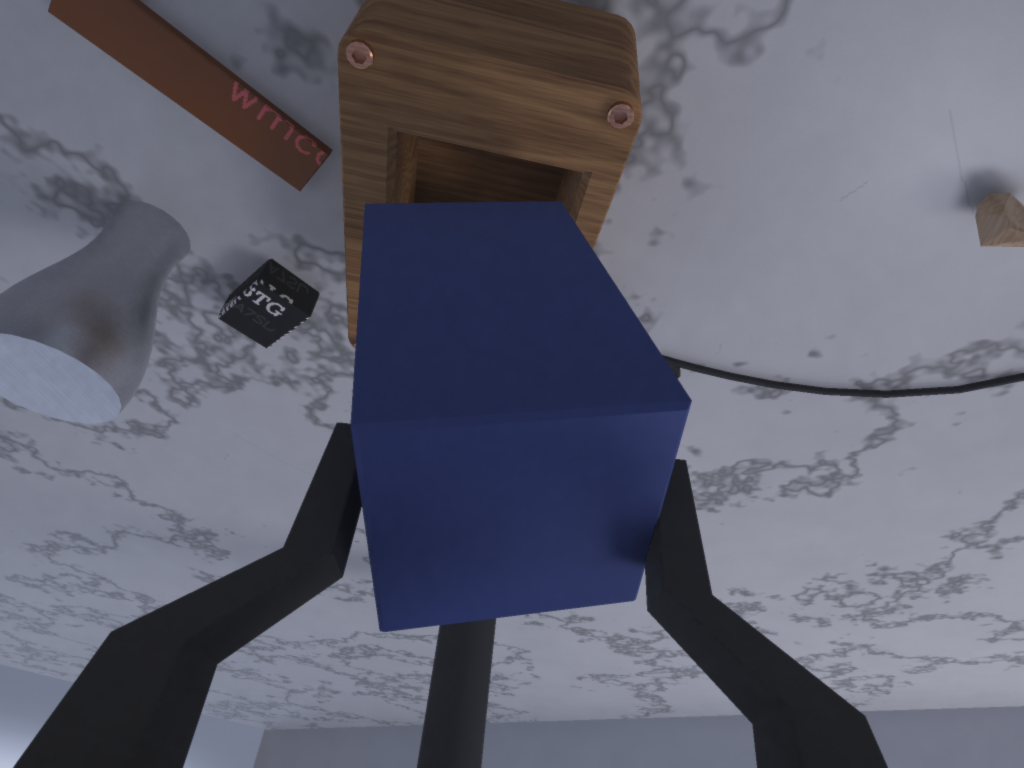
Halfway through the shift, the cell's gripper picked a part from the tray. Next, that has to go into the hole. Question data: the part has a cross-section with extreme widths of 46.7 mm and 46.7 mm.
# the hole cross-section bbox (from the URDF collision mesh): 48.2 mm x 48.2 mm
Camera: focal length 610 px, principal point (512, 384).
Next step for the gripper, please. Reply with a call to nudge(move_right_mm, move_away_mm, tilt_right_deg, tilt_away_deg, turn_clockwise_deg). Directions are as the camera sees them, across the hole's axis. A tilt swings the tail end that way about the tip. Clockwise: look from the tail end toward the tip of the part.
nudge(0.2, -0.7, -11, 18, 7)
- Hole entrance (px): (477, 231)
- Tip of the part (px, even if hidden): (464, 288)
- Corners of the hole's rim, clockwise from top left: (395, 135), (582, 176), (540, 307), (389, 277)
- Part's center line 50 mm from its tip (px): (492, 407)
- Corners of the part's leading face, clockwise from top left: (369, 205), (556, 203), (542, 355), (383, 364)
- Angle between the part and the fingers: 21 degrees
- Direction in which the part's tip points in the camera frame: [-0.17, -0.59, 0.79]
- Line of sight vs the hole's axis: 39 degrees
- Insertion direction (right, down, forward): [0.09, -0.78, 0.62]
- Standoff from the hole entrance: 23 mm
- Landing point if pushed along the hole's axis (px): (475, 233)
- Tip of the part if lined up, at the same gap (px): (466, 287)
